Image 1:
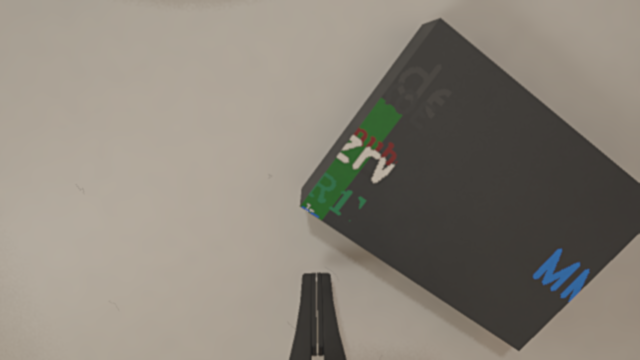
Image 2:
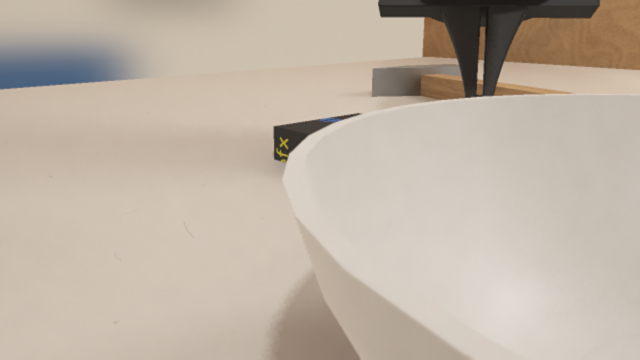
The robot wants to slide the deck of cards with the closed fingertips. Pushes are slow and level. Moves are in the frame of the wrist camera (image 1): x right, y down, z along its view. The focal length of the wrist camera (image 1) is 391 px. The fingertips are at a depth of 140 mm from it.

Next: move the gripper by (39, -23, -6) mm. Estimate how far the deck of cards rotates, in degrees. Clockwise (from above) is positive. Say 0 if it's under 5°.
0

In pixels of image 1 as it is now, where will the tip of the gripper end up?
(431, 214)

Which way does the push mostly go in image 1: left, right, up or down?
right
